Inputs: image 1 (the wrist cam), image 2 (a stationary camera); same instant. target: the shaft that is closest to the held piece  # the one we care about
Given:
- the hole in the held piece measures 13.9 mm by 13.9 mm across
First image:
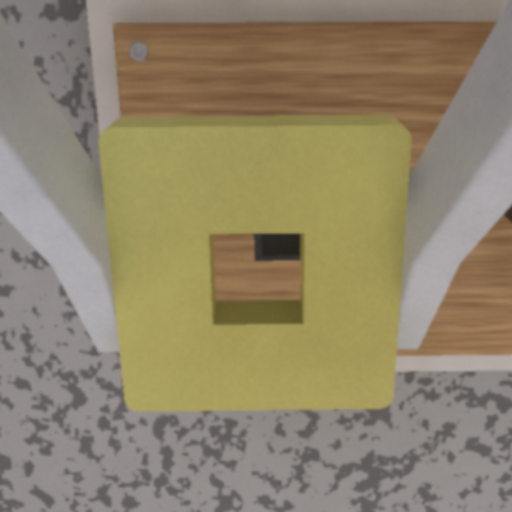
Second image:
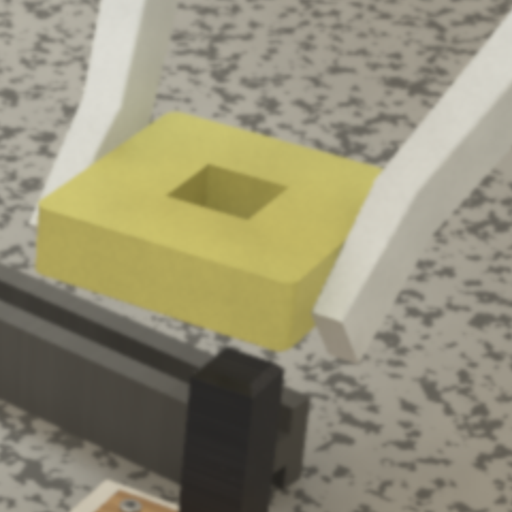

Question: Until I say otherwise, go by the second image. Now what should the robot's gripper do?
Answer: Move the held piece 4.3 mm right and 2.3 mm closer to the camera. Then push it straight on.

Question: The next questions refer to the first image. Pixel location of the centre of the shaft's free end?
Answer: [284, 232]

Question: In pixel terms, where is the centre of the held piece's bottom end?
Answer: [257, 258]

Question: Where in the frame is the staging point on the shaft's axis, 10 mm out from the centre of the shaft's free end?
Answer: [286, 247]

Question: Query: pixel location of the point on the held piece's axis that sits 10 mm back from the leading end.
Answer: [257, 277]

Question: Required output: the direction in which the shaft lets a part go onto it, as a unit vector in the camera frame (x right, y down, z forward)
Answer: [-0.02, -0.48, 0.88]

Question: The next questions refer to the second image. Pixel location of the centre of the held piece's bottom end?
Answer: [221, 257]

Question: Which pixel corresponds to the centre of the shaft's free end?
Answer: [238, 365]

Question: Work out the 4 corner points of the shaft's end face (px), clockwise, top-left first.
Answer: [202, 368], [227, 346], [274, 362], [250, 384]

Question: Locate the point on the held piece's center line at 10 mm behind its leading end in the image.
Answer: [227, 199]

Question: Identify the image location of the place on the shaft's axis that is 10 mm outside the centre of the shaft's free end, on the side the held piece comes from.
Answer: [244, 309]

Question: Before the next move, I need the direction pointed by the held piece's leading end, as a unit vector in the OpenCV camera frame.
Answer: [-0.02, 0.86, 0.51]

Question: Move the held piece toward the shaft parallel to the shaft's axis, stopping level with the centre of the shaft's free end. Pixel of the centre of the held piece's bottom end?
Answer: [212, 355]

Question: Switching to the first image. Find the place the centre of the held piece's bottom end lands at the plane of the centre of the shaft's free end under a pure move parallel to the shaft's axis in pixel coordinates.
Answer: [257, 231]

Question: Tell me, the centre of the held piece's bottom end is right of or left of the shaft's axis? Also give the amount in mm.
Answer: 4.8 mm left

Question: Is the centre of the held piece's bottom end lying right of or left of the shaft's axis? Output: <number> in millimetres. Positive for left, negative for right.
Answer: 4.8
